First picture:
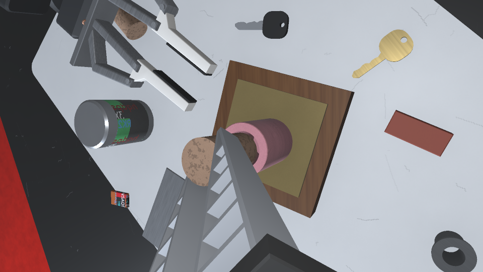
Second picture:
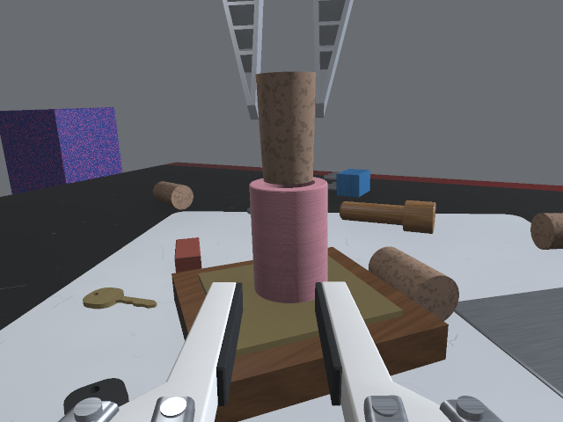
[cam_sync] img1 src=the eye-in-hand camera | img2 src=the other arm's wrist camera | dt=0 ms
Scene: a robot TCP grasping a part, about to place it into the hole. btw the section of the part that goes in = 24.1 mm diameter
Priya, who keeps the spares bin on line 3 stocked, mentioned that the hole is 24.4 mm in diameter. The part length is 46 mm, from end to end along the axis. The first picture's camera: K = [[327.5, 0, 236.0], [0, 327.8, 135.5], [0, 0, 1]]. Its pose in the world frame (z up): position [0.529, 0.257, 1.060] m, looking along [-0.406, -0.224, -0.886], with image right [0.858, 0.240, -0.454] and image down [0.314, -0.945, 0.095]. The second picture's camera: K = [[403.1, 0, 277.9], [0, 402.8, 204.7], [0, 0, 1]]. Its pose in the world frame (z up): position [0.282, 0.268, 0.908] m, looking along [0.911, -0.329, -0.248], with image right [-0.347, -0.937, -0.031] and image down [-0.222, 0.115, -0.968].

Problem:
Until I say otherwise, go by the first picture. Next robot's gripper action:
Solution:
It's lined up and straight, so guide it straight in.
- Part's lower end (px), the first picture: (240, 149)
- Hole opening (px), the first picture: (241, 149)
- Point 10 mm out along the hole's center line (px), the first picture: (234, 151)
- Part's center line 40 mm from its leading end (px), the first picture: (207, 160)
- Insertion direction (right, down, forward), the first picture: [0.45, -0.09, 0.89]
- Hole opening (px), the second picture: (288, 182)
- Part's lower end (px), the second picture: (288, 179)
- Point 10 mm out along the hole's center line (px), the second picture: (287, 160)
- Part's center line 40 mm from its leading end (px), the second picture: (285, 87)
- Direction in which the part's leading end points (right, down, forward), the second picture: [0.03, 0.97, 0.25]
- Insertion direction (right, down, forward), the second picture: [0.03, 0.97, 0.25]
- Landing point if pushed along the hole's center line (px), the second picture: (288, 182)
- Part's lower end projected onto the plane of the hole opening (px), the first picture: (241, 149)
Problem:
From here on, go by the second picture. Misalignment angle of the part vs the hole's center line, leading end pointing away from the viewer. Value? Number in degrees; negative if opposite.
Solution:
0
